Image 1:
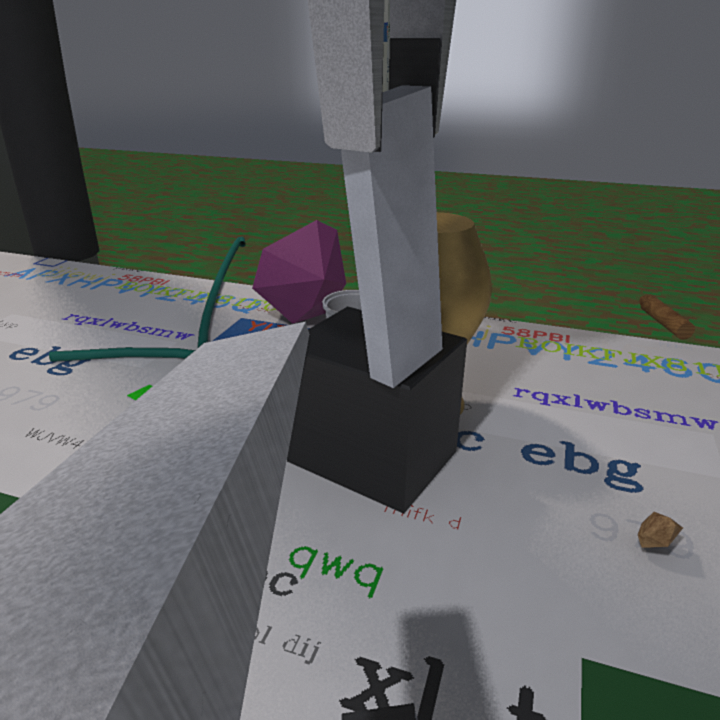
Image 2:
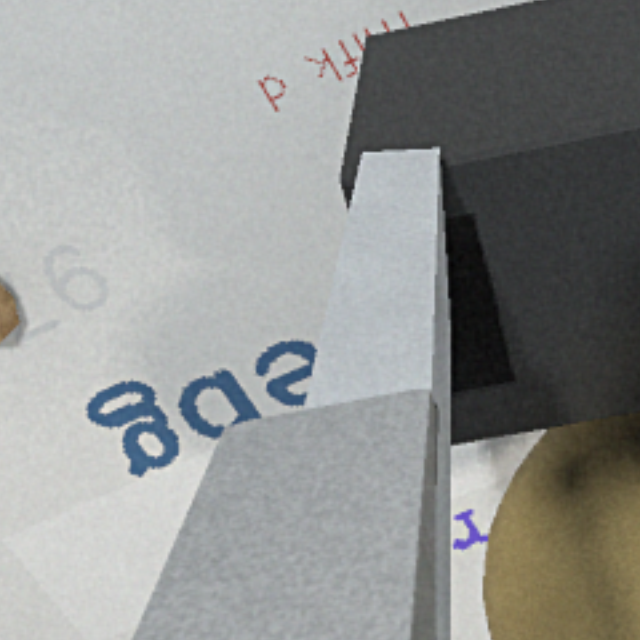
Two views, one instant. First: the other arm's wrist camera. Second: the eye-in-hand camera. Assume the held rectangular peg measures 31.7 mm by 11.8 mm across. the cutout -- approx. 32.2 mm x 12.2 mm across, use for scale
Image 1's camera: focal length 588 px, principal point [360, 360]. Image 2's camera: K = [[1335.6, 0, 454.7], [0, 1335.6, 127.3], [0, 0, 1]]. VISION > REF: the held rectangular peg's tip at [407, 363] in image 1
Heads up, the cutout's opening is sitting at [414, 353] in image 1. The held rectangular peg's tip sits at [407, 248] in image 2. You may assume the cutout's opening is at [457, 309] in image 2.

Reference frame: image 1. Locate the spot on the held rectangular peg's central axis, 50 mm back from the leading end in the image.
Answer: [397, 248]
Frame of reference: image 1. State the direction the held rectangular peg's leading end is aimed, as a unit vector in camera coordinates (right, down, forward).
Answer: [0.11, 0.82, 0.56]
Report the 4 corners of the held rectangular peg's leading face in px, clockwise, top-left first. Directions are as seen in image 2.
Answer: [362, 152], [439, 148], [451, 340], [377, 343]
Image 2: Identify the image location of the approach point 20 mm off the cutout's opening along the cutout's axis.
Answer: [456, 381]
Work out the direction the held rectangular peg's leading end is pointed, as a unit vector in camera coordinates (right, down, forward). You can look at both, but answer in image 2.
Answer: [0.00, -0.27, 0.96]
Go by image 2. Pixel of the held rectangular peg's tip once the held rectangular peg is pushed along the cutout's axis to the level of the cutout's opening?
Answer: [408, 238]
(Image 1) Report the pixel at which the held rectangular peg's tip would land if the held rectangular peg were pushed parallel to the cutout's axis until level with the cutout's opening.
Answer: [406, 369]
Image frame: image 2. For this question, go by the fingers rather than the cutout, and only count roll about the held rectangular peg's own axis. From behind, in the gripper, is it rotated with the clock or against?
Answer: with
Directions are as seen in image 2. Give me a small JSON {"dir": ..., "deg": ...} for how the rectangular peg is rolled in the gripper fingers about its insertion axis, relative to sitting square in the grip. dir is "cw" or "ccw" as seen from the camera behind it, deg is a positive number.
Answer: {"dir": "cw", "deg": 10}
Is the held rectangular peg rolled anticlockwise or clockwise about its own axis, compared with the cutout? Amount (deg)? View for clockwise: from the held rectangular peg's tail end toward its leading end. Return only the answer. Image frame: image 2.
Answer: clockwise, 10 deg
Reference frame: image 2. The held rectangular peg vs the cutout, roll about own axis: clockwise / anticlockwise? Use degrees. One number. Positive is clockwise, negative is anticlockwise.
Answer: 10
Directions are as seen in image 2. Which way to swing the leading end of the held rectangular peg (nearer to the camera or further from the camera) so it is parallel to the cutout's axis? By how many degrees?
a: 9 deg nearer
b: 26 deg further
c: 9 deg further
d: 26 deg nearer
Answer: a
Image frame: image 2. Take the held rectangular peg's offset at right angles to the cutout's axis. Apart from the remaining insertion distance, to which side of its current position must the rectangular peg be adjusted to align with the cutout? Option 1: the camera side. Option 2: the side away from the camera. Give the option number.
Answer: 2
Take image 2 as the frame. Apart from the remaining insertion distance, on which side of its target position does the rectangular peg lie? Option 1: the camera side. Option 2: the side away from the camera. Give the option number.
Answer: 1
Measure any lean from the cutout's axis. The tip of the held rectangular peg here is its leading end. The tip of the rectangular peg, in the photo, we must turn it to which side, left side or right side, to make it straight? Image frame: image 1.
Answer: left
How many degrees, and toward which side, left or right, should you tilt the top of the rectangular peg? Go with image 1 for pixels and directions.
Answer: 6 degrees, right
